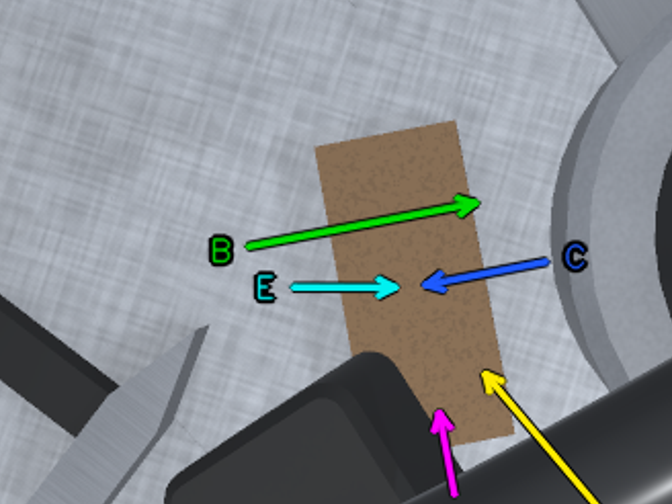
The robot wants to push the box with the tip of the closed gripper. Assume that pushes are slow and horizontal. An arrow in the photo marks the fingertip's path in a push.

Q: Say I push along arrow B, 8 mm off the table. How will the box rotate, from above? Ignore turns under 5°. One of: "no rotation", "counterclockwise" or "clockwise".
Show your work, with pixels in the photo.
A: The push goes from (248, 246) to (475, 203).
In the photo, it goes mostly right.
The center of mass is at (415, 287).
The push's line passes above the center of mass.
Pushing right, above the center of mass, turns it clockwise.
Answer: clockwise
